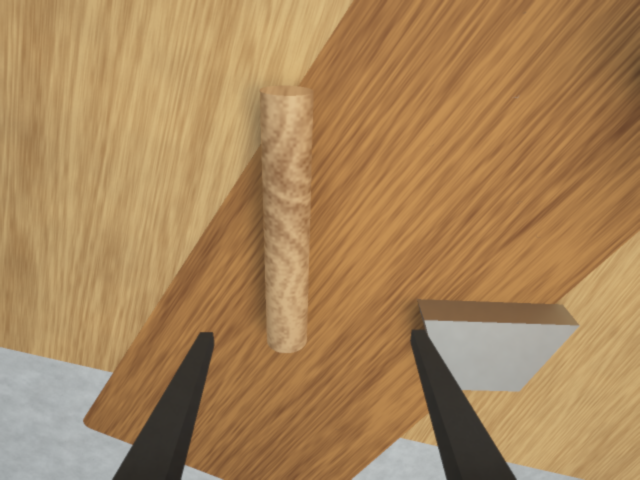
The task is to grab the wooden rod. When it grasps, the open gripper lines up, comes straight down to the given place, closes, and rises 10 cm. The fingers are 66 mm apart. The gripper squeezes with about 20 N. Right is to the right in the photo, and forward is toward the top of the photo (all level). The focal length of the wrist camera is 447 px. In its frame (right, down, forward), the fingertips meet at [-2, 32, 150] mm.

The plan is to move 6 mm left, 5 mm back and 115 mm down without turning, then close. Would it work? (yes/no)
yes

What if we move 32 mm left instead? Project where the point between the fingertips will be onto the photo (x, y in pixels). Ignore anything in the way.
[217, 337]

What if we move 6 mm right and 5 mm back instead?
[331, 347]

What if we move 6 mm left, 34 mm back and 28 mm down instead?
[298, 355]

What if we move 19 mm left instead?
[255, 336]

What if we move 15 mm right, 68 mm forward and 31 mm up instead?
[382, 178]

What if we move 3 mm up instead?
[312, 342]

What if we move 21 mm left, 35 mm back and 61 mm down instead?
[270, 309]

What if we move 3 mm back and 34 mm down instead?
[312, 285]
